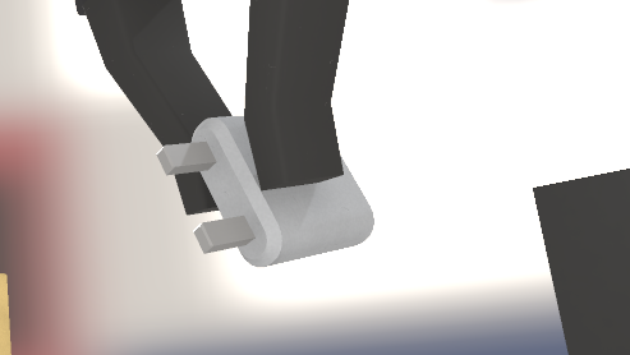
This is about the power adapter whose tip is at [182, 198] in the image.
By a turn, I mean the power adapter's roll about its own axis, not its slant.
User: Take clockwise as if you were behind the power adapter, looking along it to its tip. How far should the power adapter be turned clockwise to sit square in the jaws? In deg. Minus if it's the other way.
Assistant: -18
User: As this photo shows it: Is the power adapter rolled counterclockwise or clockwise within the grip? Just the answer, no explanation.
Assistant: counterclockwise
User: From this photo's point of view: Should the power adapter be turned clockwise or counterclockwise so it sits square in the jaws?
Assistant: clockwise
